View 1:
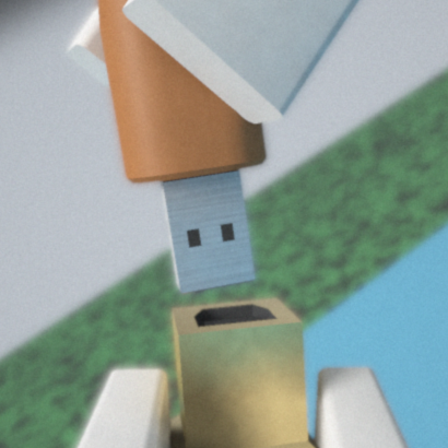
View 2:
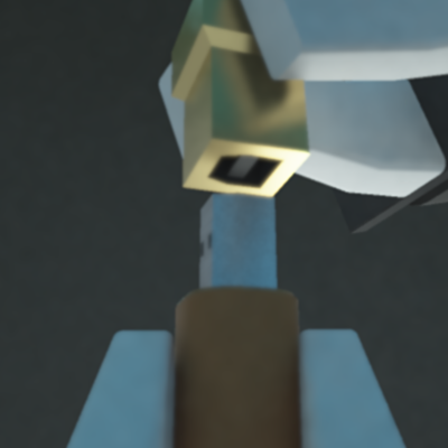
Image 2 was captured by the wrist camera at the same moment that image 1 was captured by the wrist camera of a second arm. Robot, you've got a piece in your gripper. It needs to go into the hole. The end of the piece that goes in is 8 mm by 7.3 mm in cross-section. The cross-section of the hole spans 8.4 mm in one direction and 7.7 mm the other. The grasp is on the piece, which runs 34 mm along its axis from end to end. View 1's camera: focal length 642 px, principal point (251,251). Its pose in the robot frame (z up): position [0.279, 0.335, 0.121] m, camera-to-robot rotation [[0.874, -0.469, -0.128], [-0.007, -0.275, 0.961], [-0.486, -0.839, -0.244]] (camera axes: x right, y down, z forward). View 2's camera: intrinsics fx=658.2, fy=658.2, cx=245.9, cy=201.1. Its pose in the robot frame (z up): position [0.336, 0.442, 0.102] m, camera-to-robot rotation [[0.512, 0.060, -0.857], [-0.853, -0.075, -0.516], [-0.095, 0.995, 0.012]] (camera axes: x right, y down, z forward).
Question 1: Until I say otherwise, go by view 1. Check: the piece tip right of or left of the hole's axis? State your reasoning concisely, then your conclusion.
Tip at (213,282), hole at (232,314)
Gap along the axis ≈ 3.7 mm
Pushed straight in, it lands at (215,314)
Its miss has a component of 16.5 px left
Scale that way ≈ 9.07 px/mm
Offset = 16.5 / 9.07 = 1.8 mm
So: Left
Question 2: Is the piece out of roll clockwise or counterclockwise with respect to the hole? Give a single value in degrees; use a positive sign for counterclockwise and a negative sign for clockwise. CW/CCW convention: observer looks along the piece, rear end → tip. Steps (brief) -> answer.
Across its tip, its midline runs from (177,288) to (248,275)
Matched to the hole, that would run from (177,288) to (249,275)
So it's rolled about 2° counterclockwise
So: 2
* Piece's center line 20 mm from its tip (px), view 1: (184,96)
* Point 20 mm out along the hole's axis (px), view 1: (220,130)
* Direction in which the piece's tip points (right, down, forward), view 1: [0.14, 0.97, 0.18]
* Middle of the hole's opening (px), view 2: (243,171)
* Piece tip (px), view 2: (235,203)
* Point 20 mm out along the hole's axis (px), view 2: (248,330)
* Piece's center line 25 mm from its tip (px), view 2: (235,415)
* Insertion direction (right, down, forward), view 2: [-0.03, -0.91, 0.42]
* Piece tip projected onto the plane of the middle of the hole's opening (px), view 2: (234,176)
